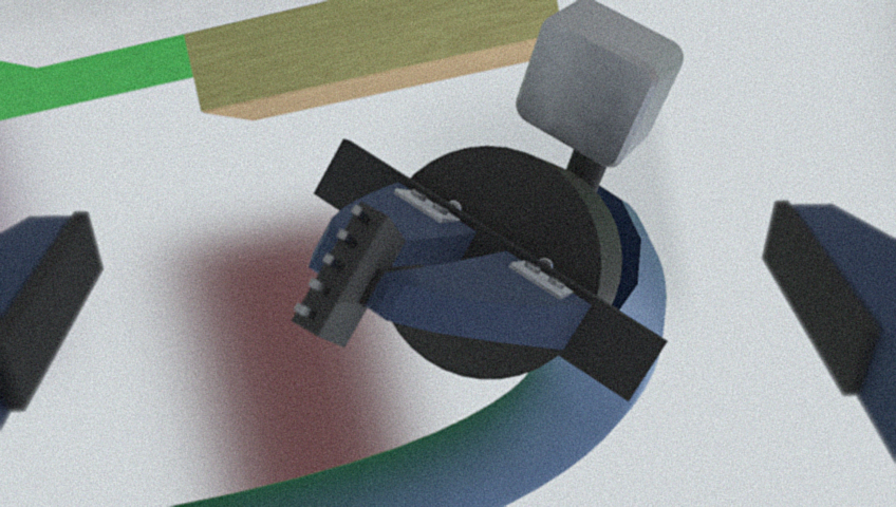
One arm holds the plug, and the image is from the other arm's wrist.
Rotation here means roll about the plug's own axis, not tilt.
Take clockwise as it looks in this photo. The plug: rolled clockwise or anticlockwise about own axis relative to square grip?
Anticlockwise

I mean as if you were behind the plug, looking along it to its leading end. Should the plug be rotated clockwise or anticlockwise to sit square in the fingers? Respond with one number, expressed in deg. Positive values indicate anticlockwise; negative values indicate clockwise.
+5

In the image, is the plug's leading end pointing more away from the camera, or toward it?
Toward

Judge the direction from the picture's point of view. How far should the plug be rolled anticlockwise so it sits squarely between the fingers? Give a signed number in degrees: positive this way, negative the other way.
-5
